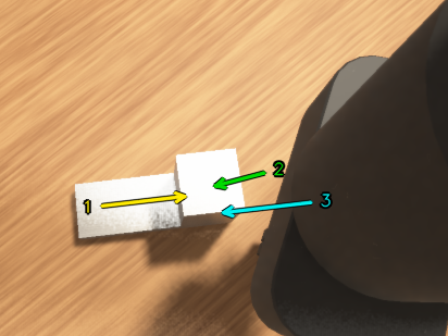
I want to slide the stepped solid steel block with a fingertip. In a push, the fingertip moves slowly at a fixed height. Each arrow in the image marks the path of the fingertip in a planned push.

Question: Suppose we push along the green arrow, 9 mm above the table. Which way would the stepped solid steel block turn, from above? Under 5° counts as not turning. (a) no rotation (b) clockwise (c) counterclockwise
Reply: a
